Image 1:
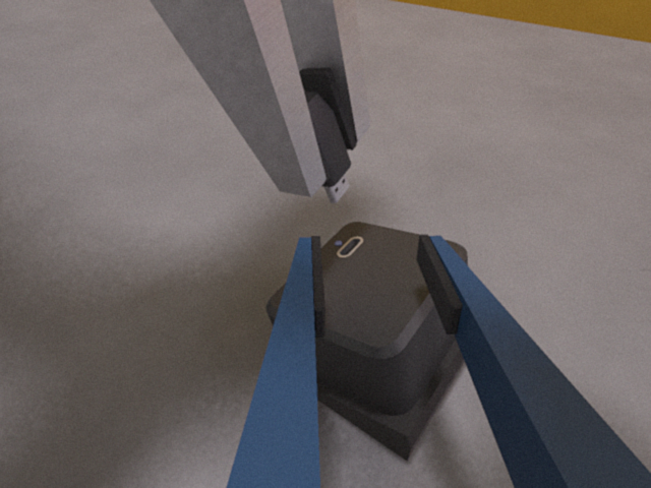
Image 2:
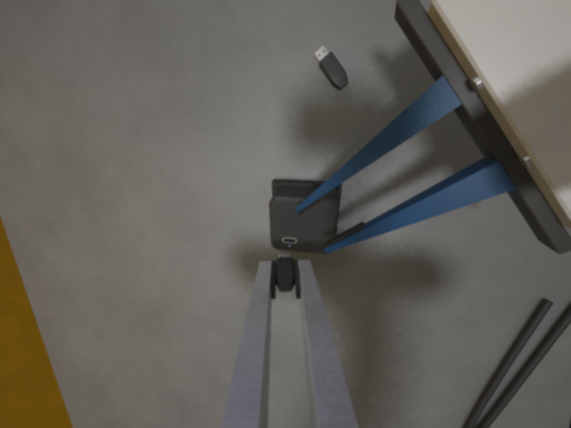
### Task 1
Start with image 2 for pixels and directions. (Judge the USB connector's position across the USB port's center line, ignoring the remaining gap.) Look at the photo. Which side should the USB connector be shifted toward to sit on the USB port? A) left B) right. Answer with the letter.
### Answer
B
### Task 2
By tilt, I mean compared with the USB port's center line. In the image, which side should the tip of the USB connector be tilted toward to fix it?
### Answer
Right
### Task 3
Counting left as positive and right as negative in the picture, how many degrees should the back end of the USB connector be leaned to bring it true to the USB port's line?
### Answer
10°
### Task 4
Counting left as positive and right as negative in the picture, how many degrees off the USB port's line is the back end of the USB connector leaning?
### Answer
-10°
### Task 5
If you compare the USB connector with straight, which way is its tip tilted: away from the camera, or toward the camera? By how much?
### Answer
Away from the camera, 2 degrees
